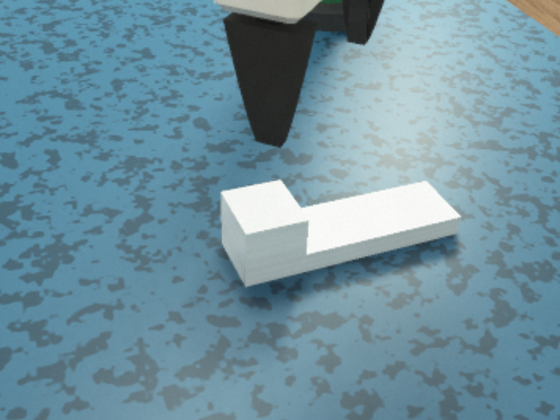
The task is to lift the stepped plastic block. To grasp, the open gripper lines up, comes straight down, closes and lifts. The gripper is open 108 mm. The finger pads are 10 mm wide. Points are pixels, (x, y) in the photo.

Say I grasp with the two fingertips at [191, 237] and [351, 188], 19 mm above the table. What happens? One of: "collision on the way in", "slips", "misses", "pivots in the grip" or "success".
success
